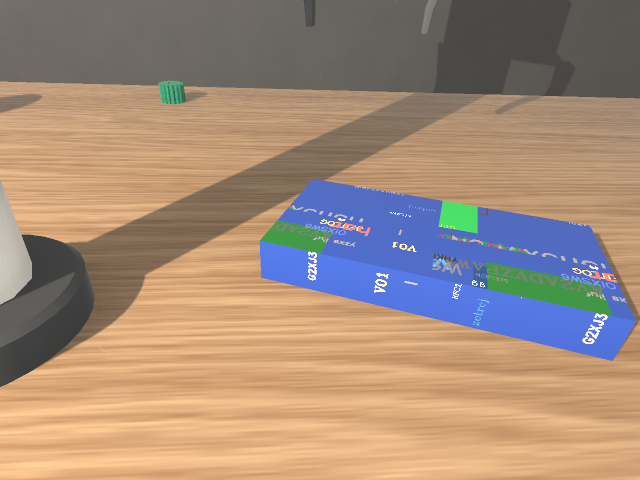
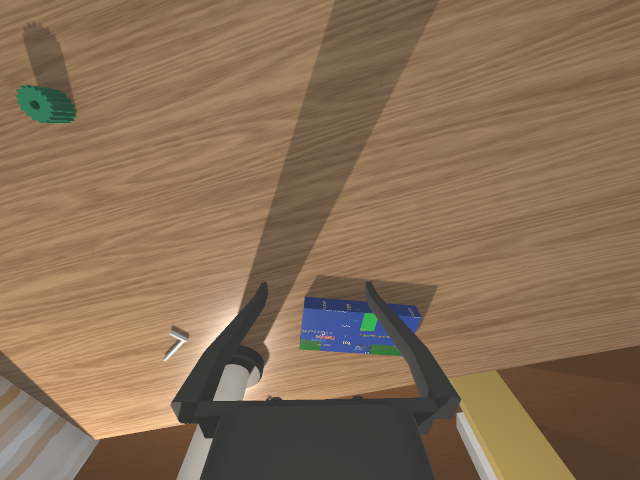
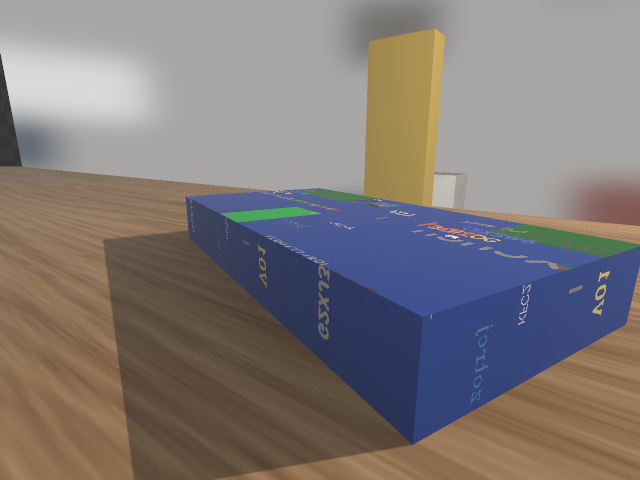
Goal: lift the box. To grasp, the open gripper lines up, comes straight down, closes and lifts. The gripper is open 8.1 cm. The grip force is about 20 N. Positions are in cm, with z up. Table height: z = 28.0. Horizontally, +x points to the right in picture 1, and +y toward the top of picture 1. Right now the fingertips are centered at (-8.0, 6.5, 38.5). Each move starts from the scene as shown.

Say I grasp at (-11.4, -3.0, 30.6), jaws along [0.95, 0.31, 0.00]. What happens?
The fingers miss it, and close on air.

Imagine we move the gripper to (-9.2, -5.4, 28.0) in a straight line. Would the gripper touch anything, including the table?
Yes

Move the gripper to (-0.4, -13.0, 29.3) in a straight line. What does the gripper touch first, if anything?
The box

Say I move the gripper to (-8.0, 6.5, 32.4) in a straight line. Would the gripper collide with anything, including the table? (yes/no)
no

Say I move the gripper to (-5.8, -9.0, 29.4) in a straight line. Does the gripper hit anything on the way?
Yes.
